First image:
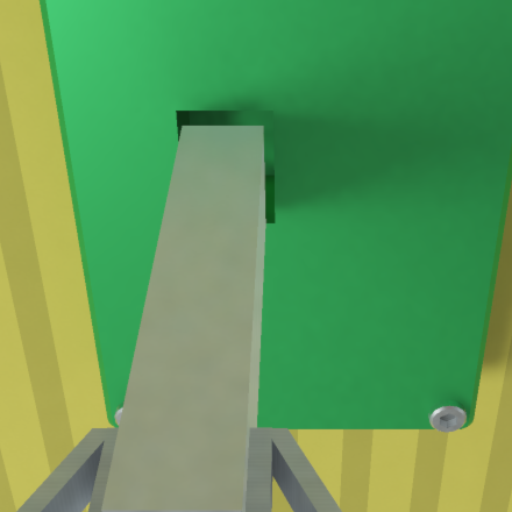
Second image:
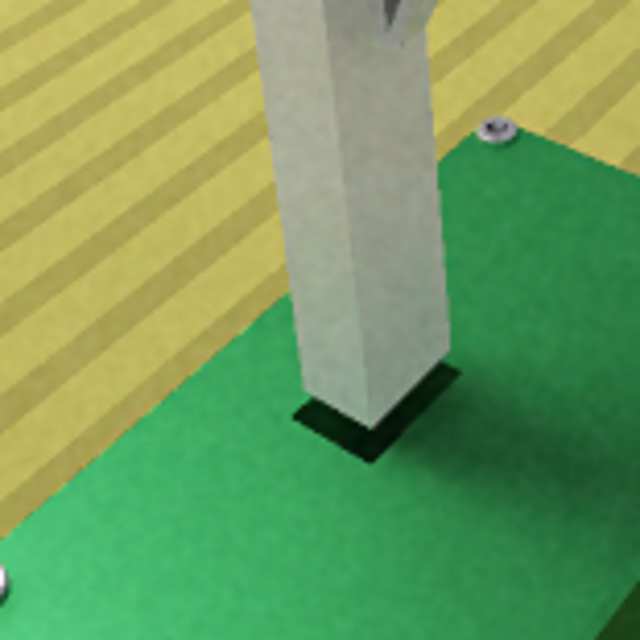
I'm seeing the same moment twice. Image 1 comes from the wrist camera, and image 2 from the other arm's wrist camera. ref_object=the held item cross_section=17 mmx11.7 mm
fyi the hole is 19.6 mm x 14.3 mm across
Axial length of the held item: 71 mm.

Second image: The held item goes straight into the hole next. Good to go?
Yes. It's lined up and straight, so push it straight in.
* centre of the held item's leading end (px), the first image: (225, 176)
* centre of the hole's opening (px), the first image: (227, 169)
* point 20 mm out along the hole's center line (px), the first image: (219, 242)
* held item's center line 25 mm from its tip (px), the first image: (214, 274)
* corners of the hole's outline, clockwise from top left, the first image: (175, 110), (273, 110), (275, 223), (185, 223)
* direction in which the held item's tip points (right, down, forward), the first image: [0.00, -0.59, 0.81]
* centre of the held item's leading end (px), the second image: (378, 370)
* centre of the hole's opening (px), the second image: (377, 394)
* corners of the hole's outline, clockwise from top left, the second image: (289, 417), (382, 329), (462, 371), (371, 465)
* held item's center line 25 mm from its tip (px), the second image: (363, 227)
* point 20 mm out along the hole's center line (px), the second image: (364, 283)
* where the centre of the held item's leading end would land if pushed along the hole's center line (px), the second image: (381, 390)
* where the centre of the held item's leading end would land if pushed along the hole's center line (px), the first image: (226, 164)
